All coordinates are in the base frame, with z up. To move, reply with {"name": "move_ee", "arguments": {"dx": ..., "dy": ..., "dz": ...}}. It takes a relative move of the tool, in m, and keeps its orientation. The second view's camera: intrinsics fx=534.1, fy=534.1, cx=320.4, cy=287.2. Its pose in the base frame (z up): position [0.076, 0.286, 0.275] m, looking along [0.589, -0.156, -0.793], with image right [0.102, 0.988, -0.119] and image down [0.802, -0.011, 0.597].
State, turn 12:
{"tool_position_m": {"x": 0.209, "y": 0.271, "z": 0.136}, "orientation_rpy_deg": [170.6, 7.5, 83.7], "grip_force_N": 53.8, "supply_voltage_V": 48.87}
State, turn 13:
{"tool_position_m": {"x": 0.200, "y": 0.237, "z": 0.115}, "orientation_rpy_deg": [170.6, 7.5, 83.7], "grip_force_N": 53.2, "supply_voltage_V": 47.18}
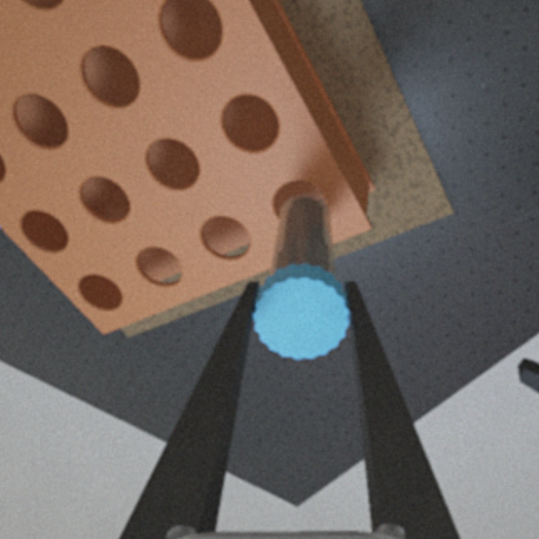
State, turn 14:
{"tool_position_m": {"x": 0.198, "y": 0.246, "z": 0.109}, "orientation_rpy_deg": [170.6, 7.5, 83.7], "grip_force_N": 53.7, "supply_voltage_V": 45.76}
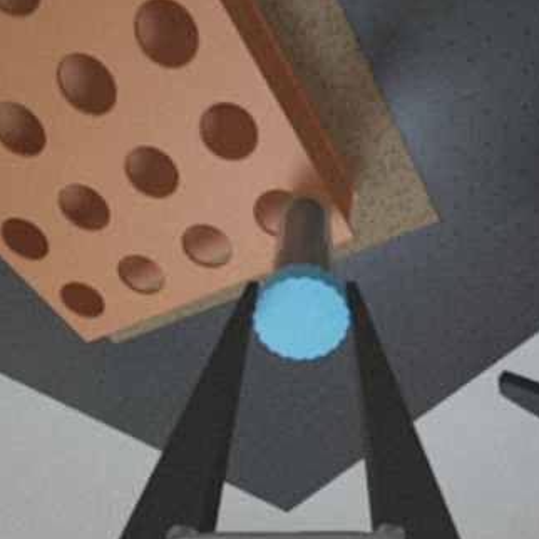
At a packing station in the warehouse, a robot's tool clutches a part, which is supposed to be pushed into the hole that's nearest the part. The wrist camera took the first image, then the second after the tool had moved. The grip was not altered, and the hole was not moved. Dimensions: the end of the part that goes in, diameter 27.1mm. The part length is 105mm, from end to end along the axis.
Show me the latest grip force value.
53.7 N
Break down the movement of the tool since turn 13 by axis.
{"x": -0.002, "y": 0.009, "z": -0.006}
